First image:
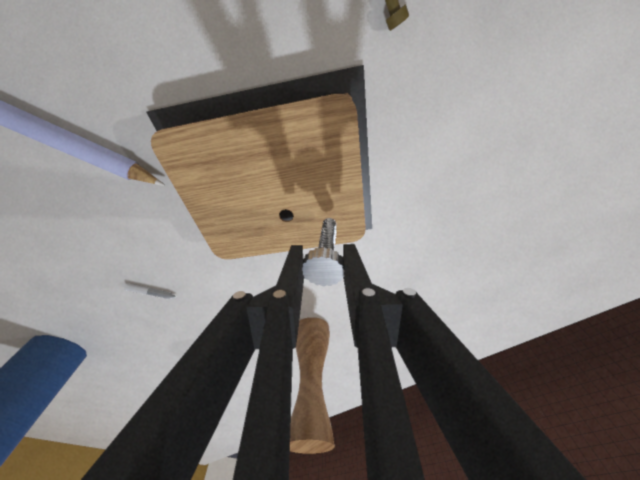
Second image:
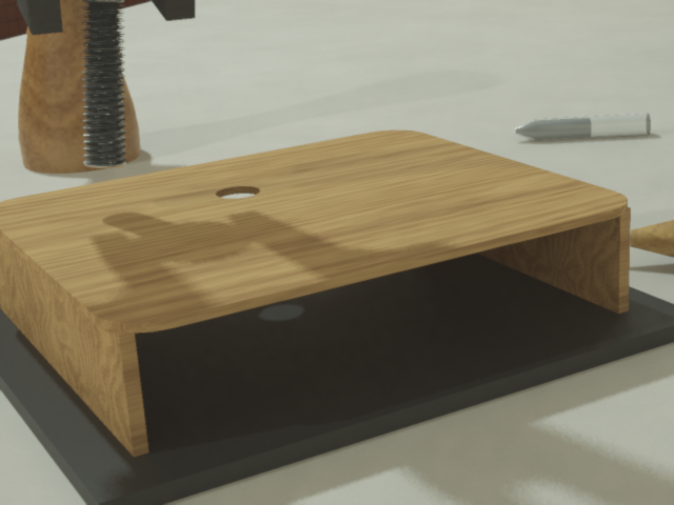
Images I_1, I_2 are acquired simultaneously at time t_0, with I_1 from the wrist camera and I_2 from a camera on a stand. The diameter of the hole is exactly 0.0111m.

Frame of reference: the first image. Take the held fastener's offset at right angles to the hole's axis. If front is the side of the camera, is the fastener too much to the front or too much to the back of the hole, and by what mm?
Too much to the front, 3.7 mm.

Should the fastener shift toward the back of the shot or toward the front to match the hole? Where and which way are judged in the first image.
Toward the back

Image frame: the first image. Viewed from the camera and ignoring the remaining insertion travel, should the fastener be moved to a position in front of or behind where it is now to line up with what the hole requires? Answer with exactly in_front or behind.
behind

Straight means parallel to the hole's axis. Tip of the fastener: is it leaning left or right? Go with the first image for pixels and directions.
Right.

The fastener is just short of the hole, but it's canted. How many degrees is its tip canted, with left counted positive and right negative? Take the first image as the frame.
-6°

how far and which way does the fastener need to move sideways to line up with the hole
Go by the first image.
31.2 mm left

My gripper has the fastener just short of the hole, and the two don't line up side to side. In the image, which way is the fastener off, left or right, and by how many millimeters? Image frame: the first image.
Right, 31.2 mm

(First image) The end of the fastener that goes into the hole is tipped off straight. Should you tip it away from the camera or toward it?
away
